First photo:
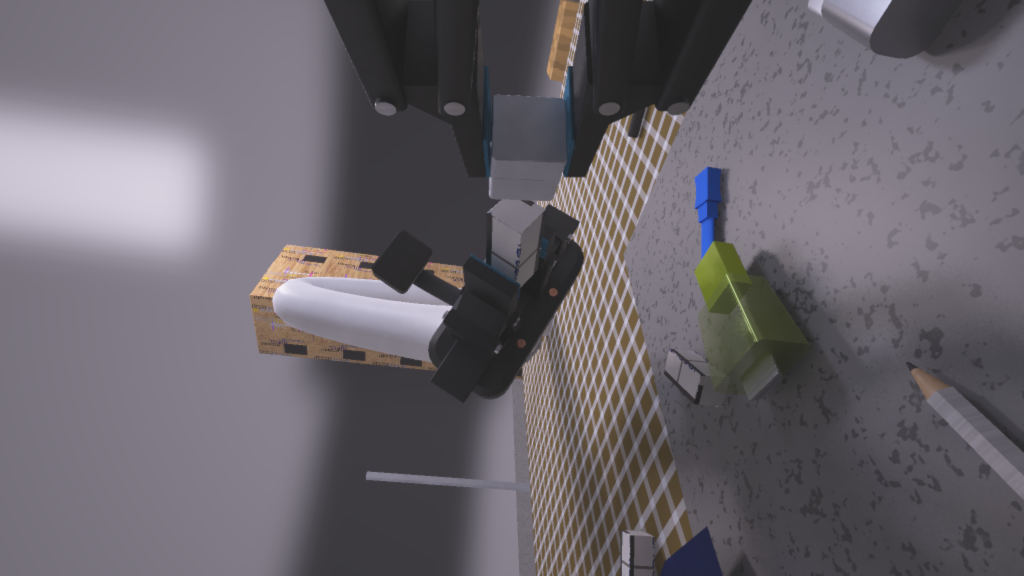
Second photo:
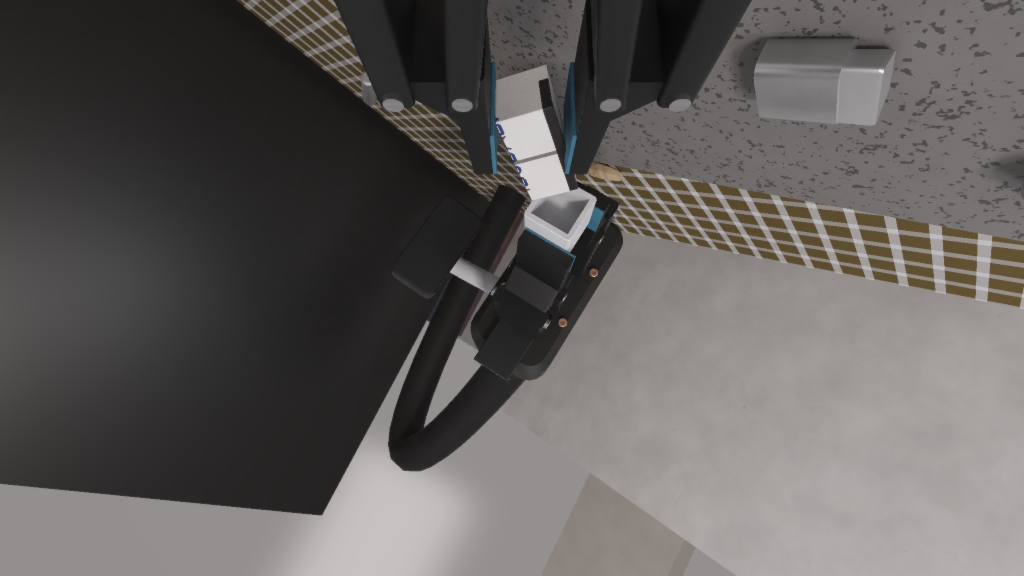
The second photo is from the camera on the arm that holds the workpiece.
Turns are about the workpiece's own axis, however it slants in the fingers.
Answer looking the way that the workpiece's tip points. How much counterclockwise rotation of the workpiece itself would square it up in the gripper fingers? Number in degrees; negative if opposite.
-5
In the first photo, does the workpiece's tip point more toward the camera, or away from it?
Toward
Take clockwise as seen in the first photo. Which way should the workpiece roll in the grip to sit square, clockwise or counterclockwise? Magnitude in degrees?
5° counterclockwise
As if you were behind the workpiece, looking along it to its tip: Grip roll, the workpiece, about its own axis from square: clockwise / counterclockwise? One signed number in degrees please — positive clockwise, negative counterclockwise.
-5
